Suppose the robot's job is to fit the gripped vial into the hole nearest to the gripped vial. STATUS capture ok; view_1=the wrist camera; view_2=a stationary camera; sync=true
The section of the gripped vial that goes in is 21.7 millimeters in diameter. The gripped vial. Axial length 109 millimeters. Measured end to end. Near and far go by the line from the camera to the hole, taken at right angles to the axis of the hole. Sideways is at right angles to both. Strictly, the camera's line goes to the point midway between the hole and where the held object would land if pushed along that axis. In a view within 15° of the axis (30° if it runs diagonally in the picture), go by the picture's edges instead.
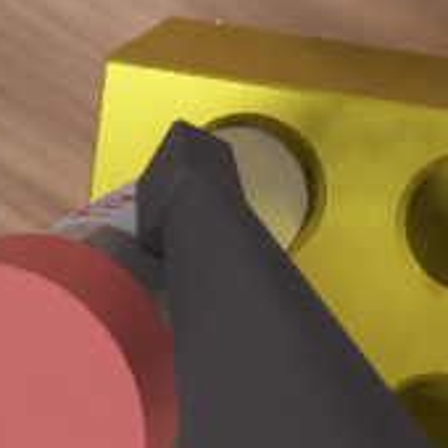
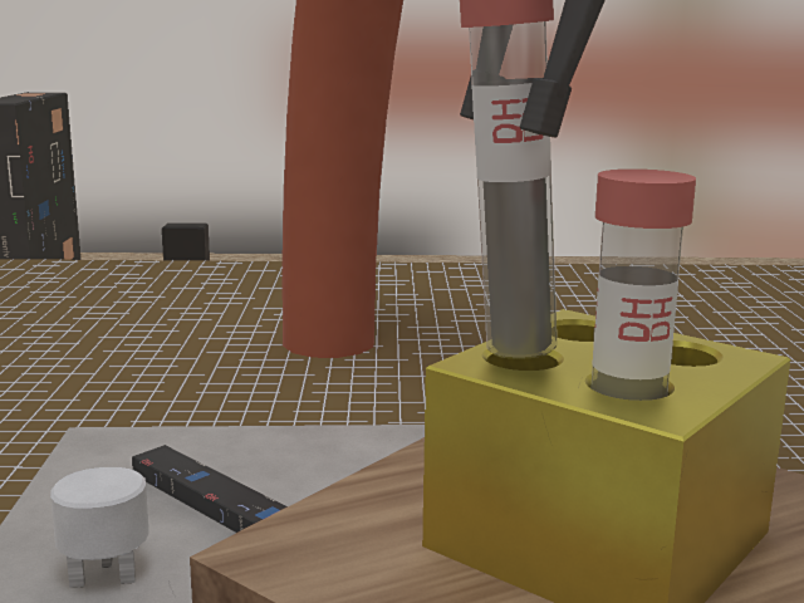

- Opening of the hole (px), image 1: (248, 189)
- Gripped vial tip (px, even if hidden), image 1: (239, 194)
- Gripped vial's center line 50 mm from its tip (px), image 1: (164, 263)
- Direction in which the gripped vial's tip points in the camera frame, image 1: [0.26, -0.01, 0.96]
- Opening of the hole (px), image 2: (522, 356)
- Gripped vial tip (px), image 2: (521, 348)
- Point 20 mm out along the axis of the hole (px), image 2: (525, 294)
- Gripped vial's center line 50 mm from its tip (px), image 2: (514, 188)
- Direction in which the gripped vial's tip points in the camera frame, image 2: [0.08, 0.96, 0.29]
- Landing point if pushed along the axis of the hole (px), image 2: (521, 357)
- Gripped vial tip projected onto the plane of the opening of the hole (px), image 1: (242, 189)
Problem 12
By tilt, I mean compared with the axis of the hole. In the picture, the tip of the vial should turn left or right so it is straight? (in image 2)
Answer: left
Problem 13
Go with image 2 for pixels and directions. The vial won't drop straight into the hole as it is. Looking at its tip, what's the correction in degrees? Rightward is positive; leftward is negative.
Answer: -5°
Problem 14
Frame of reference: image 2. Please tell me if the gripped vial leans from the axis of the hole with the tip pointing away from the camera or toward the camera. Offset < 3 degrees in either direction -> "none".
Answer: none
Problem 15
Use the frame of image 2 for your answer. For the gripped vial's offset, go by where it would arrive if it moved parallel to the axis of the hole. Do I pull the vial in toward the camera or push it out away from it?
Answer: Push it out away from the camera, 0.9 mm.
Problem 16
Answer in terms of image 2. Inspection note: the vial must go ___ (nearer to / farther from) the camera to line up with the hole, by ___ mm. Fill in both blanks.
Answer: Farther from, 0.9 mm
